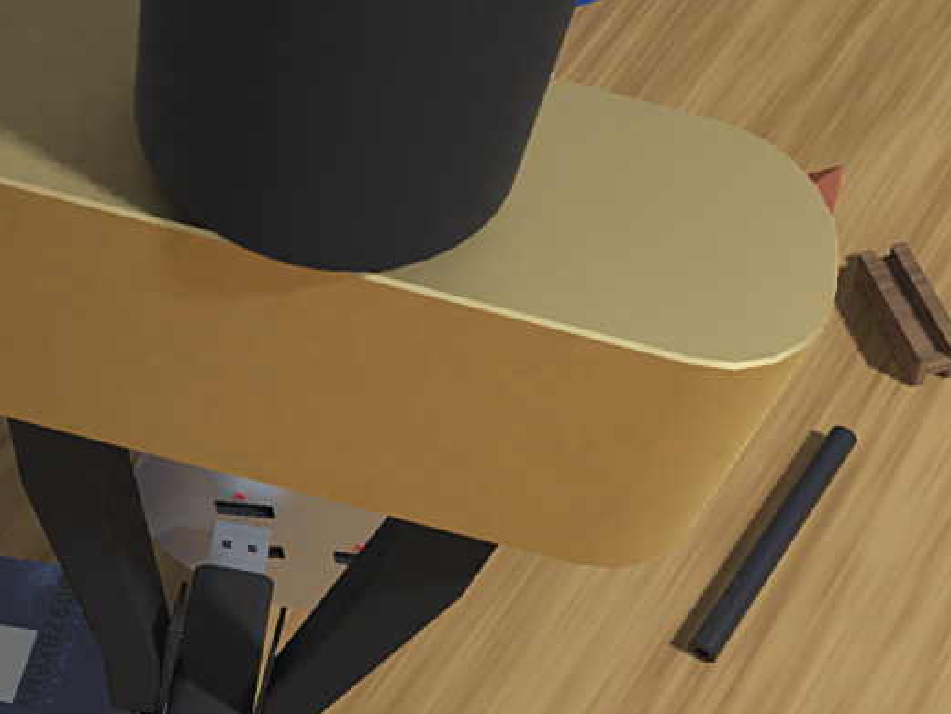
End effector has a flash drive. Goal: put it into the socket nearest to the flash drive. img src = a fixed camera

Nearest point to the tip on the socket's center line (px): [240, 523]
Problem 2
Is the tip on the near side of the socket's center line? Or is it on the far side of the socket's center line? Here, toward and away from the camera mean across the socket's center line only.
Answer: Far side
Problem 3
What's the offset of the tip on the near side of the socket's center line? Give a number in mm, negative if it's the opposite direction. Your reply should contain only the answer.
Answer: -2.0
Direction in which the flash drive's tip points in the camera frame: [0.11, -0.80, 0.59]
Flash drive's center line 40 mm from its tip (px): [211, 702]
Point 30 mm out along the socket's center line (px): [213, 636]
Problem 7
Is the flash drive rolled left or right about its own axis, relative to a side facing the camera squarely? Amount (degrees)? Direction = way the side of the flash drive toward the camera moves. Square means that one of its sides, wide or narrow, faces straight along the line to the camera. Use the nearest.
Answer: Right, 0.6°
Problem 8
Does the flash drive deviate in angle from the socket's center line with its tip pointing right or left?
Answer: Left
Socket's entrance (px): [244, 509]
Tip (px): [242, 529]
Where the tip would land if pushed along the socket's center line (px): [245, 515]
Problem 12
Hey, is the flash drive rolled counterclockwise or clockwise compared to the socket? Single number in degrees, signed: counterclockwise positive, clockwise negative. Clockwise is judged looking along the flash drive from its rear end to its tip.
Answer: -14.5
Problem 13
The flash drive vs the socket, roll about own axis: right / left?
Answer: Right
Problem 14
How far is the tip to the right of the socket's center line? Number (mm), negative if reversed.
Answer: 0.6
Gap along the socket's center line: 3.4 mm
